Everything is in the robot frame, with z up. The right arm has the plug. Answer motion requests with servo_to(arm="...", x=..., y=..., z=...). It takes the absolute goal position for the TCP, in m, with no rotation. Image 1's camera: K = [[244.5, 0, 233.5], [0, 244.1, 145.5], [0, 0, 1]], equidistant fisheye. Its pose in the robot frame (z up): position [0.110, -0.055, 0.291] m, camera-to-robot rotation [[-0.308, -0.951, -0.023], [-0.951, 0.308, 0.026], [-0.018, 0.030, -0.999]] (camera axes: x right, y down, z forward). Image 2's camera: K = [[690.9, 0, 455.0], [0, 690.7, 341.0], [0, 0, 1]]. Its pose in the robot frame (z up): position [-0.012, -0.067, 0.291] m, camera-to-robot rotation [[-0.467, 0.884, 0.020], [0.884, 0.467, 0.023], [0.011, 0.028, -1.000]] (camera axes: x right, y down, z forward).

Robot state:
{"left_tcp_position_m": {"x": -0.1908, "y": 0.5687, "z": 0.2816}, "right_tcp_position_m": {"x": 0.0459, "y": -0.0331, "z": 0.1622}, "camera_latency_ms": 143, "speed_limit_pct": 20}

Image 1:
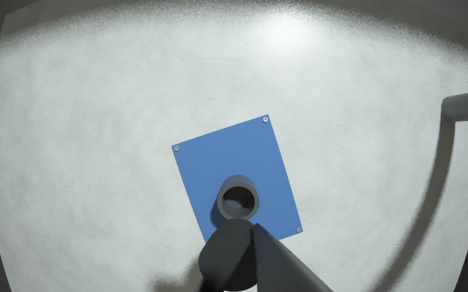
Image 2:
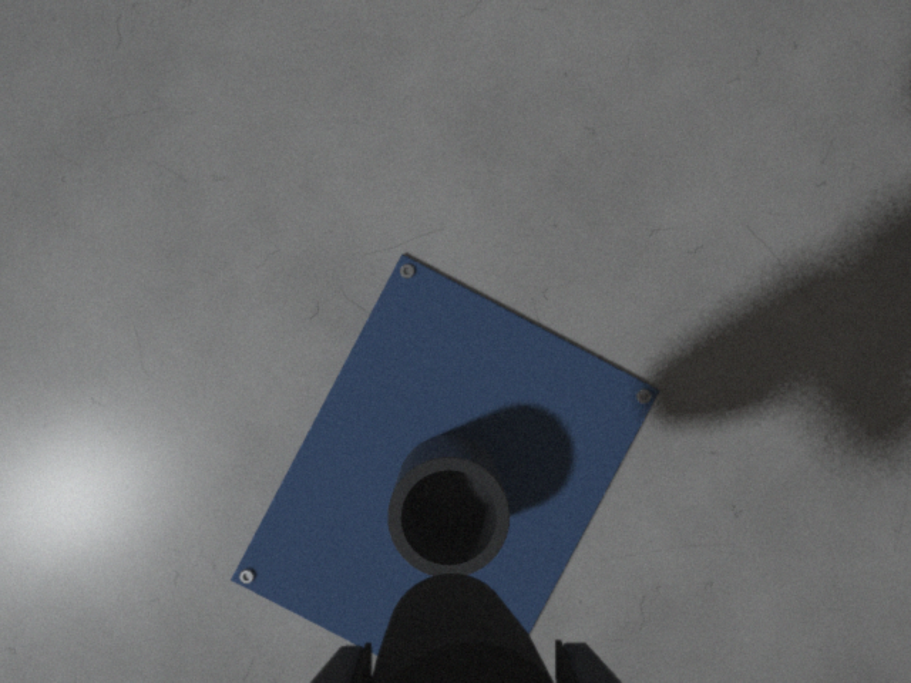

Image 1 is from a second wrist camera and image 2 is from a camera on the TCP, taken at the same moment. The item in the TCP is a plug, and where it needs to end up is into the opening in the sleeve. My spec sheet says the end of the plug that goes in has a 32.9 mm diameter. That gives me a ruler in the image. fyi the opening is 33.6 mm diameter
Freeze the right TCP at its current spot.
servo_to(arm="right", x=0.0459, y=-0.0331, z=0.1622)

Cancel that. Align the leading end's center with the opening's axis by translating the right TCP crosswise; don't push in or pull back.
servo_to(arm="right", x=0.0459, y=-0.0331, z=0.1622)
